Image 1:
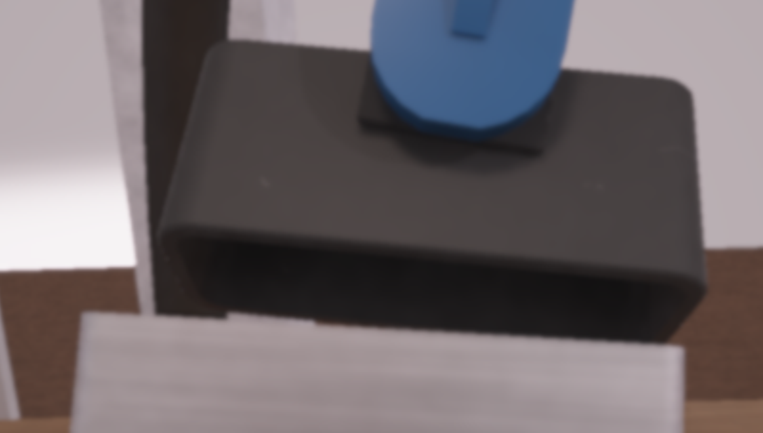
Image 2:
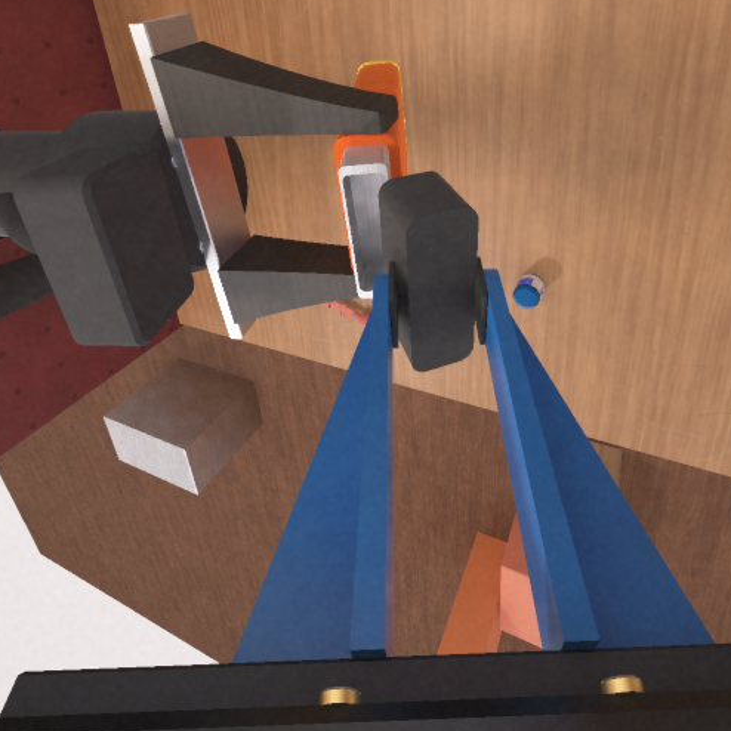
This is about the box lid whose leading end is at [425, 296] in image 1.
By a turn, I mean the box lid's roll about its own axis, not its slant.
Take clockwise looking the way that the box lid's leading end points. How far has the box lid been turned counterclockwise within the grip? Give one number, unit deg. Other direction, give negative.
-0.5

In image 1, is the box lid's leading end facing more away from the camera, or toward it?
toward
